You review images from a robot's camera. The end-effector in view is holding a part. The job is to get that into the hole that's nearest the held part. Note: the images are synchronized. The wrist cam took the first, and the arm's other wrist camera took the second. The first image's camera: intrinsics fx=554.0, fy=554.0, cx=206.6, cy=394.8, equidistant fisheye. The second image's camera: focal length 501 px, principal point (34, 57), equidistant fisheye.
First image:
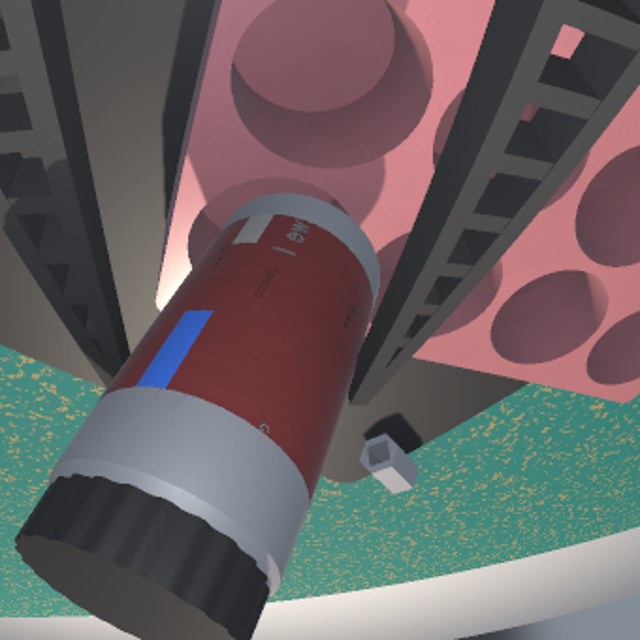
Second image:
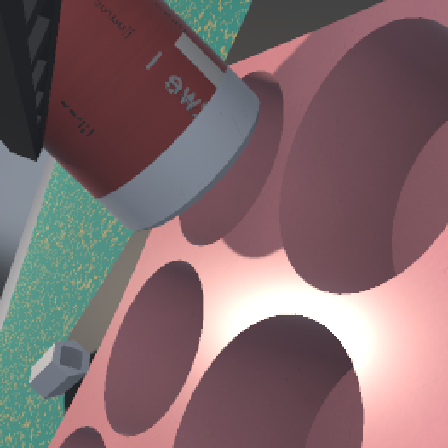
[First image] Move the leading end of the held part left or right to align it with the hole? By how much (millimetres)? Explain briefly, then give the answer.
Leading end at (299, 263), hole at (272, 249)
Gap along the axis ≈ 9.5 mm
Pushed straight in, it lands at (296, 243)
Its miss has a component of 24.9 px right
Scale that way ≈ 3.42 px/mm
Offset = 24.9 / 3.42 = 7.3 mm
=> 7.3 mm left
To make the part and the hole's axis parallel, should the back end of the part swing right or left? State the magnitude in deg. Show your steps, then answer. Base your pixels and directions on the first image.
Leading end at (299, 263)
50 mm back along its center line: (236, 390)
If it were straight, that would be at (319, 410)
The difference has a component of 80.3 px left
At about 4.58 px/mm, that's 80.3 / 4.58 = 17.5 mm
Its back end leans asin(17.5 / 50) = 20° that way, so its leading end points right
=> 20° right
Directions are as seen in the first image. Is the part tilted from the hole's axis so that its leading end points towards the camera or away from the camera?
away
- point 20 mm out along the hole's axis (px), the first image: (276, 295)
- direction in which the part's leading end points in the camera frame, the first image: [0.39, -0.71, 0.59]
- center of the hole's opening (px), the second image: (226, 156)
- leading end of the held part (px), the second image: (195, 165)
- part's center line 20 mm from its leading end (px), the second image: (140, 110)
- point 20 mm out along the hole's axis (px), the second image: (161, 128)
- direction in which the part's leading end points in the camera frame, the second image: [0.71, 0.70, -0.09]
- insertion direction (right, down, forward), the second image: [0.92, 0.40, 0.02]
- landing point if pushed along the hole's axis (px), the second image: (225, 178)
